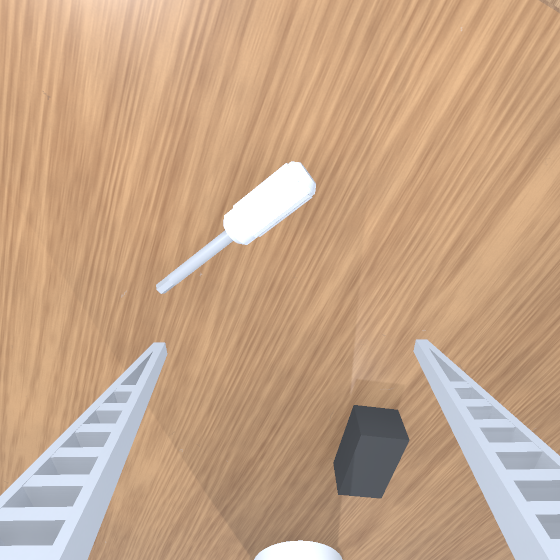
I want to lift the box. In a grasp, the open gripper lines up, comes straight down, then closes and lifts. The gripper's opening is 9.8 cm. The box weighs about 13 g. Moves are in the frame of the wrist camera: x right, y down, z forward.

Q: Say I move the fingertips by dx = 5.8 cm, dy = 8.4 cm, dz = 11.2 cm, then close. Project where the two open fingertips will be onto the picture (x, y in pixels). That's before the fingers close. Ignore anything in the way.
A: [298, 436] and [436, 434]

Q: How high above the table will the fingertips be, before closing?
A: 1.1 cm

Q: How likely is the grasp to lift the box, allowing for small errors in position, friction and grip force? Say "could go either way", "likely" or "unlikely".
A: likely

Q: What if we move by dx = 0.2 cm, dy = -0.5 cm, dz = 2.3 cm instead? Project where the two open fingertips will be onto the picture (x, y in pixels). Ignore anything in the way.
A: [187, 327] and [400, 325]

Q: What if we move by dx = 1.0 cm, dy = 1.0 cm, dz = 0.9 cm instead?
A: [197, 367] and [430, 364]

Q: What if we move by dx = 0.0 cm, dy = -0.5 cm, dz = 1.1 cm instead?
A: [173, 331] and [404, 328]

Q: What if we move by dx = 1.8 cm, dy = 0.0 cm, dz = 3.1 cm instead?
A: [224, 335] and [427, 333]

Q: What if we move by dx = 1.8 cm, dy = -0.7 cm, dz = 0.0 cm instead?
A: [211, 329] and [459, 327]

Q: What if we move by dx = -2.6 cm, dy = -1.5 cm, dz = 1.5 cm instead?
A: [118, 307] and [343, 305]

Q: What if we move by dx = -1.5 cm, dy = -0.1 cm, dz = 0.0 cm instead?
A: [128, 345] and [376, 342]
